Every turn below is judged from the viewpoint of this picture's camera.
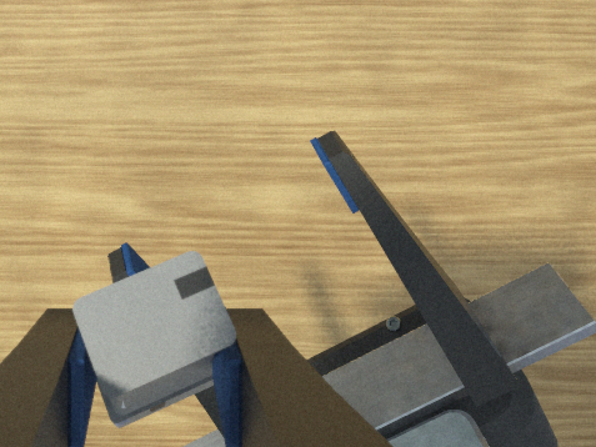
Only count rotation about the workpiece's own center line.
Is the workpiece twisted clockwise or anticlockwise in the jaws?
Anticlockwise
